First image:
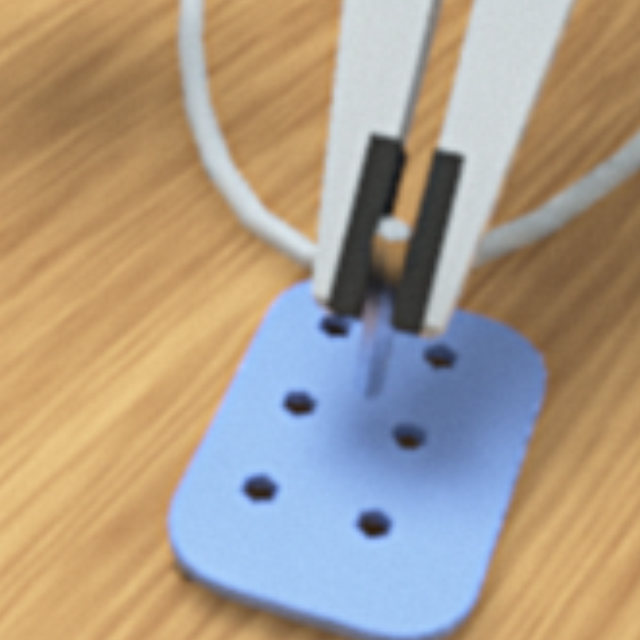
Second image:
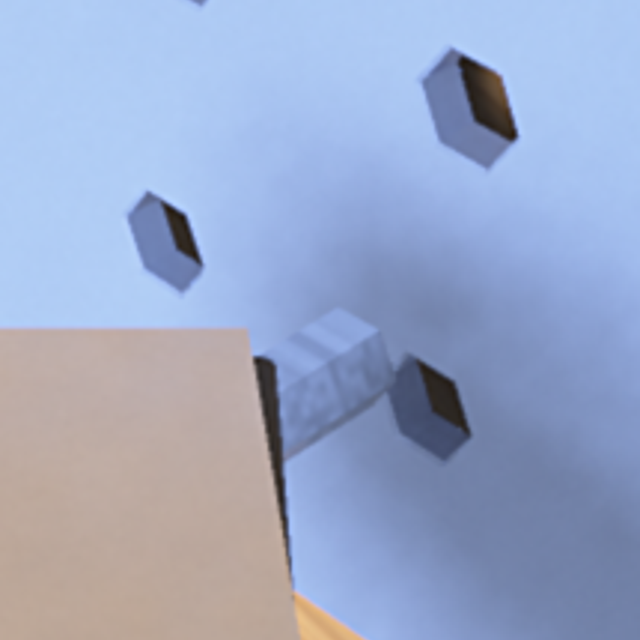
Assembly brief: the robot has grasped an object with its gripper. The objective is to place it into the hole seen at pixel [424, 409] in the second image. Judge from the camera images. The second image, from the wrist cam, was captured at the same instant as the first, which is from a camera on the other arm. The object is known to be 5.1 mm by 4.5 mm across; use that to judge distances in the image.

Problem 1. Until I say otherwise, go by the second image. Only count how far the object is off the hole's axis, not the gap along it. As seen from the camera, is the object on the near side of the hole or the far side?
near
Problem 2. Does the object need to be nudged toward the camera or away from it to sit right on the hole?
Away from it
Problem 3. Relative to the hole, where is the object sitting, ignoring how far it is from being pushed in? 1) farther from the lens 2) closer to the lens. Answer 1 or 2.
2
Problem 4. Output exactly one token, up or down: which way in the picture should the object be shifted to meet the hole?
down
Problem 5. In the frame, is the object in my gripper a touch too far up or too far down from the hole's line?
up
